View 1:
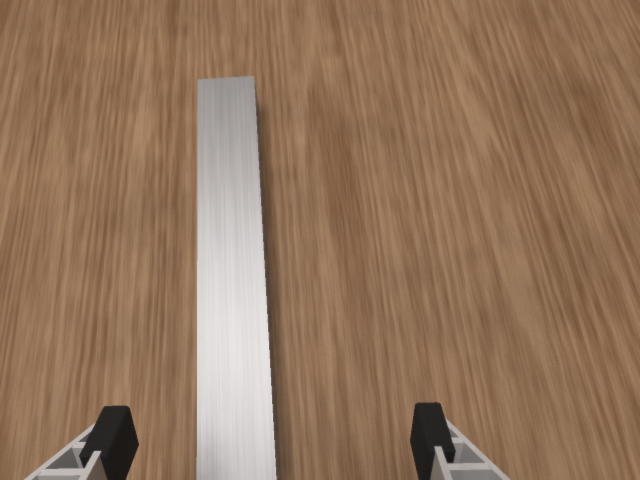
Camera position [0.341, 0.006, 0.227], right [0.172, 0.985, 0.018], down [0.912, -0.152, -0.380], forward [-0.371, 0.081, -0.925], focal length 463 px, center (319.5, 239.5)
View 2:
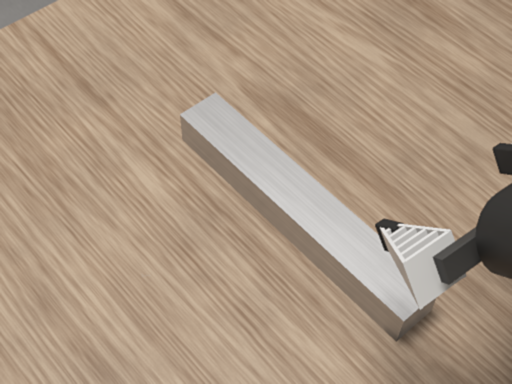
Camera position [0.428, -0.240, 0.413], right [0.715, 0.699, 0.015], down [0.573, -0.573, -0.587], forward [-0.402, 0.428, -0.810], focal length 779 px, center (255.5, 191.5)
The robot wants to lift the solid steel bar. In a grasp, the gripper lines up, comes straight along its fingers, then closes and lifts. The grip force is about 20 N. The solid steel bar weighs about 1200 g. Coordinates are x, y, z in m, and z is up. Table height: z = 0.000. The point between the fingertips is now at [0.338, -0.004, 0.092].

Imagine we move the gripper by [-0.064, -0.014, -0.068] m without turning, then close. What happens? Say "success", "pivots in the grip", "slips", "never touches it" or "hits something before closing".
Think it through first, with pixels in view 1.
Open fingertips: [153, 283] and [318, 282]
Their height above the table: 0.024 m
Way in: clear.
The fingers overlap it by 0.011 m from their tips.
Width at the pads: 0.031 m
Once gripped, the pads press on it about 5° from head-on.
Weight: about 1200 g
Center of mass: [234, 256]
That's more twist than the pads can resist.
Answer: pivots in the grip
